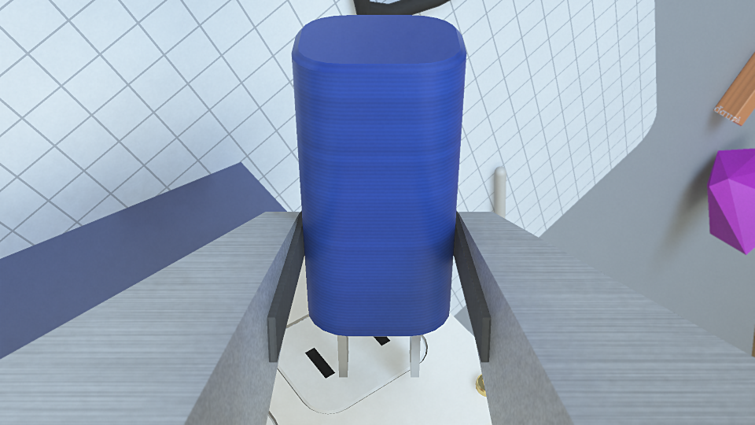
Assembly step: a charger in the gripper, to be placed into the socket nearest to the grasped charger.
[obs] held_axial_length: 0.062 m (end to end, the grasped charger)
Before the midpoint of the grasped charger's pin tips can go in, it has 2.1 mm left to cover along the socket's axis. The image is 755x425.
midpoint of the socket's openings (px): (348,346)
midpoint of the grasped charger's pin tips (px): (379,366)
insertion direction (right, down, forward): [-0.05, 0.72, 0.69]
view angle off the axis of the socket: 36.6 degrees
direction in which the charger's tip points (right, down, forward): [0.00, 0.83, 0.55]
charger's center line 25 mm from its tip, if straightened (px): (386,273)
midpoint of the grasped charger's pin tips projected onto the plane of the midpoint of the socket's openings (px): (378,373)
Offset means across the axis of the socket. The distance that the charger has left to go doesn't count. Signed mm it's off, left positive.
-5.9 mm
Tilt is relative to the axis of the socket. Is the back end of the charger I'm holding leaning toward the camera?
No.
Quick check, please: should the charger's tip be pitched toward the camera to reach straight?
No
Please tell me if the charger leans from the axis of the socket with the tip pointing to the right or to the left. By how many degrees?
2.9 degrees right
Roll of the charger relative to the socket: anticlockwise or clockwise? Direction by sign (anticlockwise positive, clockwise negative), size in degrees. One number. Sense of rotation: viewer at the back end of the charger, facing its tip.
-37.1
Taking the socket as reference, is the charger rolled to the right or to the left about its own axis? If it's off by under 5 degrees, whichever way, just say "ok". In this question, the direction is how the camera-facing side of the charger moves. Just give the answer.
left
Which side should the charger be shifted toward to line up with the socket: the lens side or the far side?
the far side
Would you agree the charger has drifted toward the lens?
Yes
